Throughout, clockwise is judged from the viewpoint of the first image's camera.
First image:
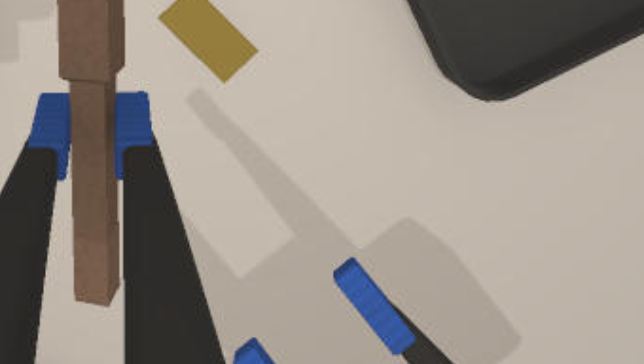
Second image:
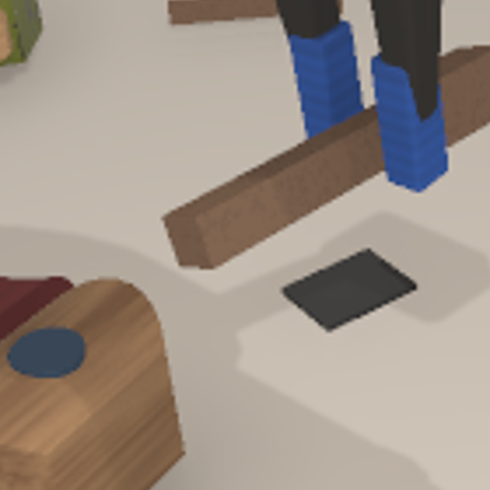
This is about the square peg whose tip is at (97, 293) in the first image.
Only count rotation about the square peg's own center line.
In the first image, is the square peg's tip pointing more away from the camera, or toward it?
Away
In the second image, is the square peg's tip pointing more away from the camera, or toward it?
Toward
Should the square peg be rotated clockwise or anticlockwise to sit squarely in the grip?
Anticlockwise
